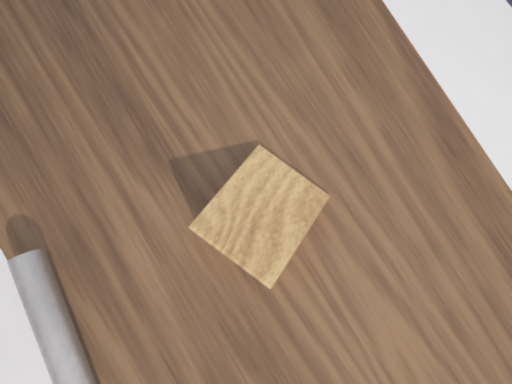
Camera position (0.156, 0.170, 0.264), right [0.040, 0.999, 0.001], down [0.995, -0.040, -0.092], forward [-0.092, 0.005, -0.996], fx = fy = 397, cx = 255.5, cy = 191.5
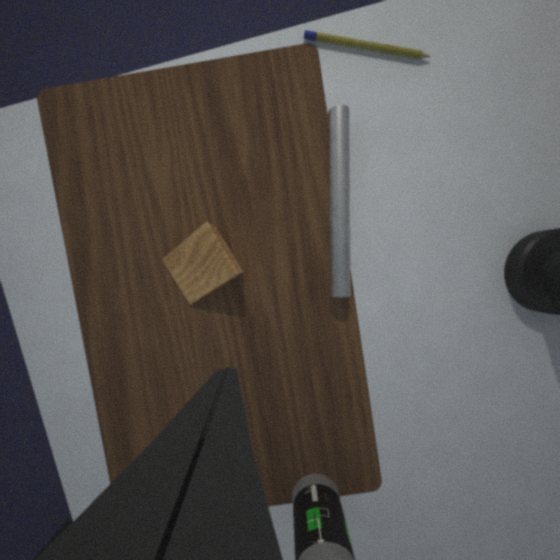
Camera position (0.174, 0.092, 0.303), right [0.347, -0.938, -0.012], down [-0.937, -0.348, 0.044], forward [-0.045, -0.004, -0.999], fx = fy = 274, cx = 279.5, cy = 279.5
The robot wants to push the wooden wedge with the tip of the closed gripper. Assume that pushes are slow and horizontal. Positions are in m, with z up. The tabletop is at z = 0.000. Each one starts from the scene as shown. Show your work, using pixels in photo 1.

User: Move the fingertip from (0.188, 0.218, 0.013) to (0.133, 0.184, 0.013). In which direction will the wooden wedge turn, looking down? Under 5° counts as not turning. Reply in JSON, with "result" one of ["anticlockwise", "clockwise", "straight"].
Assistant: Center of mass: (254, 223)
Path: (333, 276) to (276, 190)
Looking along the push, its line passes 0.023 m right of the center of mass.
Pushing on the right turns it counterclockwise.
Answer: {"result": "anticlockwise"}

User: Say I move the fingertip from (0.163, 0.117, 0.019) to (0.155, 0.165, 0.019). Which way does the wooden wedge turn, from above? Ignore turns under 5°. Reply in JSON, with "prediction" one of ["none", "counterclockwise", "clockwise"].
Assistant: Center of mass: (254, 223)
Path: (168, 242) to (247, 227)
Looking along the push, its line passes 0.001 m right of the center of mass.
The fingertip meets that side 43° from head-on, so it slides along it, and the force ends up left of the center of mass.
That turns it clockwise.
Answer: {"prediction": "clockwise"}

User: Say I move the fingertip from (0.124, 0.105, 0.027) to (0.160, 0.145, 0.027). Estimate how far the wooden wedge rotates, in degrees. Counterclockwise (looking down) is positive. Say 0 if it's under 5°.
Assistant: Center of mass: (254, 223)
Path: (145, 179) to (213, 236)
Looking along the push, its line passes 0.022 m right of the center of mass.
Pushing on the right turns it counterclockwise.
Answer: 17

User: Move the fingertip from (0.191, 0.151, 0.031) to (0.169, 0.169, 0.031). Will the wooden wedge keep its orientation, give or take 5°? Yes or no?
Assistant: Center of mass: (254, 223)
Path: (224, 289) to (253, 251)
Looking along the push, its line passes 0.009 m right of the center of mass.
Pushing on the right turns it counterclockwise.
Answer: No

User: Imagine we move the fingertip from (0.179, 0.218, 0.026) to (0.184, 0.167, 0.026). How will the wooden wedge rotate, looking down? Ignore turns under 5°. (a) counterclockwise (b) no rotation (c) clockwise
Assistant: Center of mass: (254, 223)
Path: (336, 263) to (251, 276)
Looking along the push, its line passes 0.031 m left of the center of mass.
Pushing on the left turns it clockwise.
Answer: c

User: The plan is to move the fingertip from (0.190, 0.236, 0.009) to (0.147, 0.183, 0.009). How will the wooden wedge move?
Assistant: Center of mass: (254, 223)
Path: (361, 277) to (274, 213)
Looking along the push, its line passes 0.013 m right of the center of mass.
Pushing on the right turns it counterclockwise.
Answer: It slides, and turns counterclockwise by about 25° (seen from above).
